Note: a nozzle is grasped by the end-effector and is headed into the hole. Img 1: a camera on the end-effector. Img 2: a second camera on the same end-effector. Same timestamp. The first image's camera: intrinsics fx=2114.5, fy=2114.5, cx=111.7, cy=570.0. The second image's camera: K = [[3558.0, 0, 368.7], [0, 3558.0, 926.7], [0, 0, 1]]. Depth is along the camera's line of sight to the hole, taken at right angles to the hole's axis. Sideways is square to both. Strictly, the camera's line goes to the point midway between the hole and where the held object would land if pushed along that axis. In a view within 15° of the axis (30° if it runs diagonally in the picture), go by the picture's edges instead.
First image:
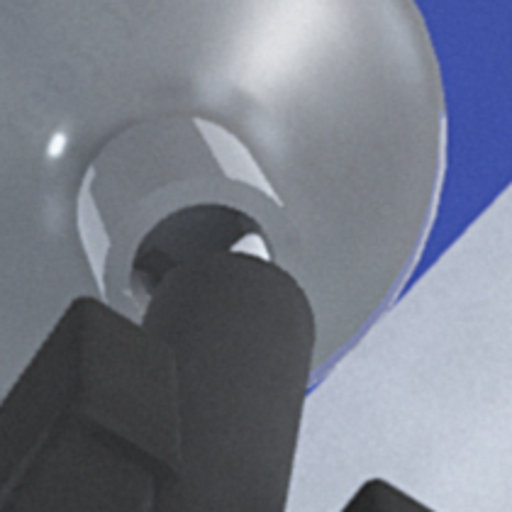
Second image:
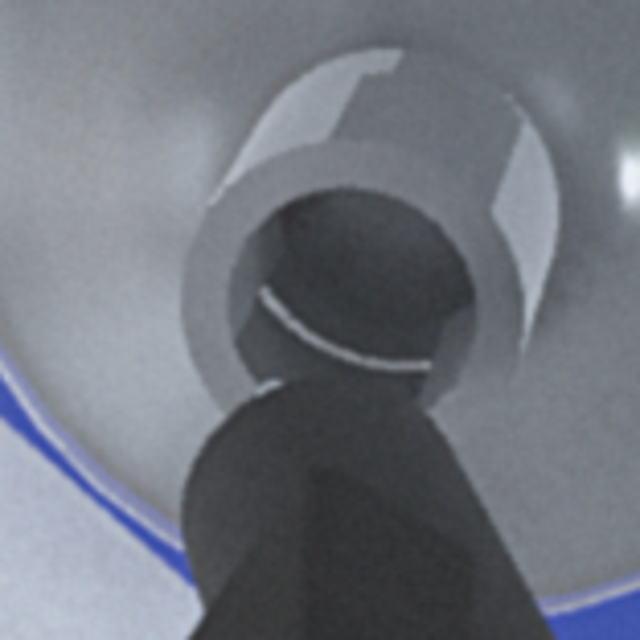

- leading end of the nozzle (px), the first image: [252, 245]
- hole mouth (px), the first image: [203, 274]
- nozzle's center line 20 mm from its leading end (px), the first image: [227, 341]
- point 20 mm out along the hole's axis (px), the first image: [247, 362]
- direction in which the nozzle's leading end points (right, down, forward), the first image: [0.15, -0.51, 0.85]
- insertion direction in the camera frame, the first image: [-0.14, -0.47, 0.87]
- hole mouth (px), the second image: [352, 311]
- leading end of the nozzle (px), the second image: [274, 399]
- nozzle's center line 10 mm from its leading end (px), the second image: [300, 460]
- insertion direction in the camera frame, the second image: [0.14, -0.47, 0.87]
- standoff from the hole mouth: 3.3 mm
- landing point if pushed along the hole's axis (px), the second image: [284, 377]
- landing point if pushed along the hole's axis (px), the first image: [244, 232]
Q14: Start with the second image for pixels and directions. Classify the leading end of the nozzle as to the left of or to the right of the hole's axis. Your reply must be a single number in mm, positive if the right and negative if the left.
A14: -1.7
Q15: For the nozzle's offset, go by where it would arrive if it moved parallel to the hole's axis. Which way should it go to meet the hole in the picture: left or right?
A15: Right
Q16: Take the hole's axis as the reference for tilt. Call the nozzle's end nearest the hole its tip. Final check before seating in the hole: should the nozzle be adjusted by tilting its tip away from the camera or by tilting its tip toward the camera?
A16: It should be adjusted by tilting its tip 9° toward the camera.
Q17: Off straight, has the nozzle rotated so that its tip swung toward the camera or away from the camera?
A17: Away from the camera
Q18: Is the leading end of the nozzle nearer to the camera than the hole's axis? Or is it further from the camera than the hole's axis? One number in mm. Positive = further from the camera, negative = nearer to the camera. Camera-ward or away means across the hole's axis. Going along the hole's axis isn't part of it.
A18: 4.9
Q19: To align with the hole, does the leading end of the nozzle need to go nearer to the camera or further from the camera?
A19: nearer
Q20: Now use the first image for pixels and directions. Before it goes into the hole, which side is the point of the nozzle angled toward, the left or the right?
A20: It's angled toward the right.
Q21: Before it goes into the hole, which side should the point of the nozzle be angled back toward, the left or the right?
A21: It should be angled back toward the left.
